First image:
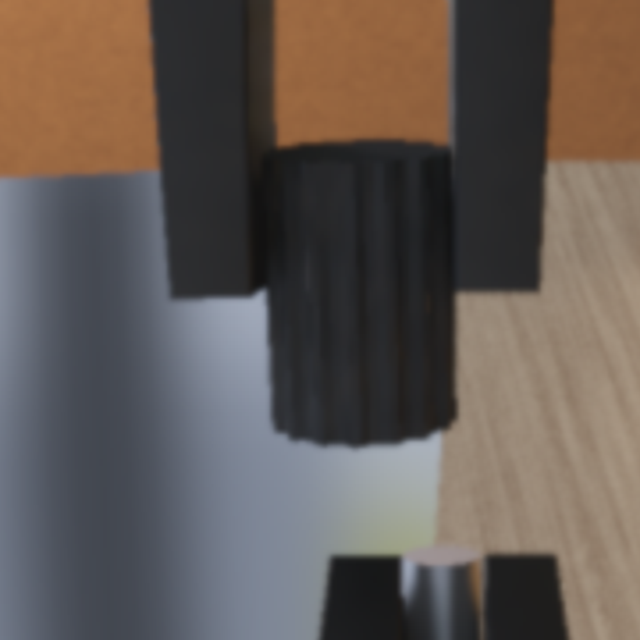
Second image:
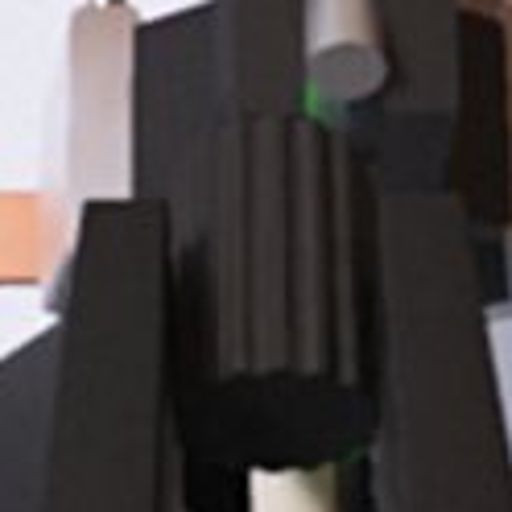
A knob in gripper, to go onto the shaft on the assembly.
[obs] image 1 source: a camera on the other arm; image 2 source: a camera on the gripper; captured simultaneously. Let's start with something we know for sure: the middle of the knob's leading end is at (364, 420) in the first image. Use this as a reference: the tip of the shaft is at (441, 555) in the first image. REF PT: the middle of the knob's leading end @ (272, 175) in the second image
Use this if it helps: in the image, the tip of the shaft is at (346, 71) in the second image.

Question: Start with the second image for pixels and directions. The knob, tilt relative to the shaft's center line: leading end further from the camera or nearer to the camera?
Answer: Nearer
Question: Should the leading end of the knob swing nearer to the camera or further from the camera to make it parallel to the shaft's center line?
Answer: Further
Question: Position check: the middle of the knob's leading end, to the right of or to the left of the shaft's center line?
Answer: Left
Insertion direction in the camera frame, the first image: [0.01, 0.97, 0.26]
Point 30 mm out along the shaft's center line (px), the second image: (363, 361)
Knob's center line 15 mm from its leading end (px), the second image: (275, 340)
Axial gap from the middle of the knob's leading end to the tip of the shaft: 11.4 mm
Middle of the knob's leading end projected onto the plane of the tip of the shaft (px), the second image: (271, 74)
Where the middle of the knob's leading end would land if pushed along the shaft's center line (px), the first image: (367, 557)
